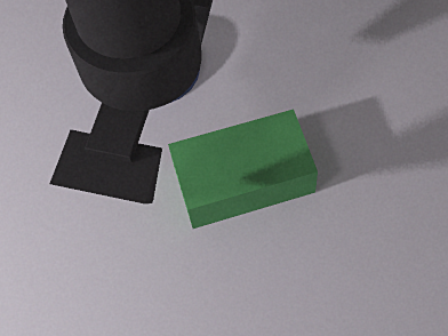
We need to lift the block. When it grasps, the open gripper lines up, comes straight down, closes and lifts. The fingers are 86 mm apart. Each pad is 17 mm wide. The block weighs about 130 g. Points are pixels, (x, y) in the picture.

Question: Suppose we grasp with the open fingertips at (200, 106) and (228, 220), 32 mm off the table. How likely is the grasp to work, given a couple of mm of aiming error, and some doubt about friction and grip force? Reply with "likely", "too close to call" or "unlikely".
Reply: too close to call
